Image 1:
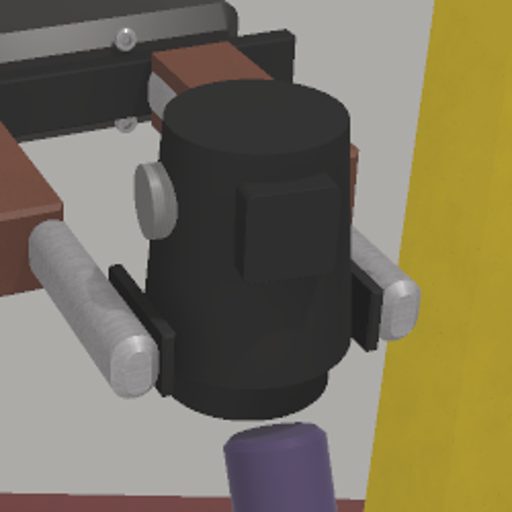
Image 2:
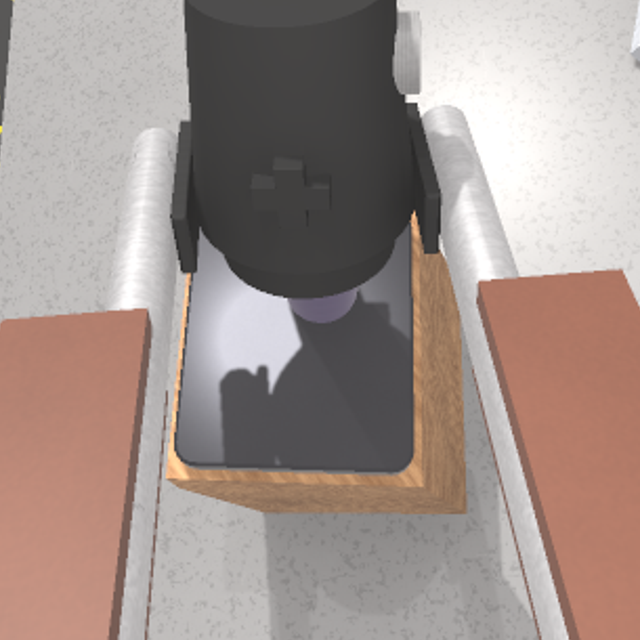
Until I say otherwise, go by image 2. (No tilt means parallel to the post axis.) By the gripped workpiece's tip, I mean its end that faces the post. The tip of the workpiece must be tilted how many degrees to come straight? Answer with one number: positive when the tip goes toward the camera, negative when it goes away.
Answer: -27°
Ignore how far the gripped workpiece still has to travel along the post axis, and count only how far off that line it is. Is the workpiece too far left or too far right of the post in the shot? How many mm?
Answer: Left, 2 mm
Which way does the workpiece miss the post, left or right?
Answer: left
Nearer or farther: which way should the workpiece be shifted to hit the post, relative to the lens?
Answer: Farther
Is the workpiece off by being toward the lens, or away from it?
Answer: Toward the lens, 13 mm.
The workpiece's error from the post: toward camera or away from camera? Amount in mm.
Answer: Toward camera, 13 mm.
